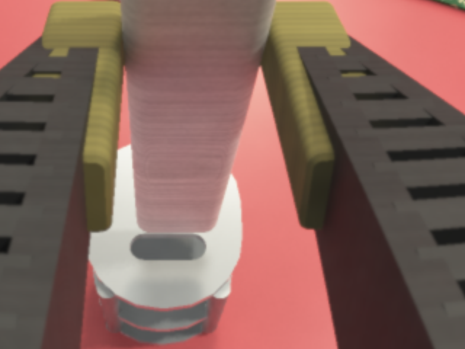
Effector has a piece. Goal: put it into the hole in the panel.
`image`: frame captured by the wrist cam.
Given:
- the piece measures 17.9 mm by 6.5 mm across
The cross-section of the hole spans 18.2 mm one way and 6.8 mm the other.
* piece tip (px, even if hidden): (176,219)
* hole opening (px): (168,246)
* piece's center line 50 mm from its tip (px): (185,132)
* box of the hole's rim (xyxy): [130, 233, 205, 260]
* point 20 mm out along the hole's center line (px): (169,216)
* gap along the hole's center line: 13.6 mm
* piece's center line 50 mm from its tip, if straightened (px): (185,107)
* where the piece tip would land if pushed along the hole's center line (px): (175,240)
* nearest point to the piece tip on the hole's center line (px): (169,226)

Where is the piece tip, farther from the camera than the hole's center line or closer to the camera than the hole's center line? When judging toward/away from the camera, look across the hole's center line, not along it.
farther

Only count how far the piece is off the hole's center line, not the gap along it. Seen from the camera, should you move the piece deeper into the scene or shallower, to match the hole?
Shallower

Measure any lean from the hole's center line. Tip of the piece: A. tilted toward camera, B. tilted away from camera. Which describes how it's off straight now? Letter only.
B

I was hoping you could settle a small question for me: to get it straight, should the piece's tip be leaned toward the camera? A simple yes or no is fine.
Yes
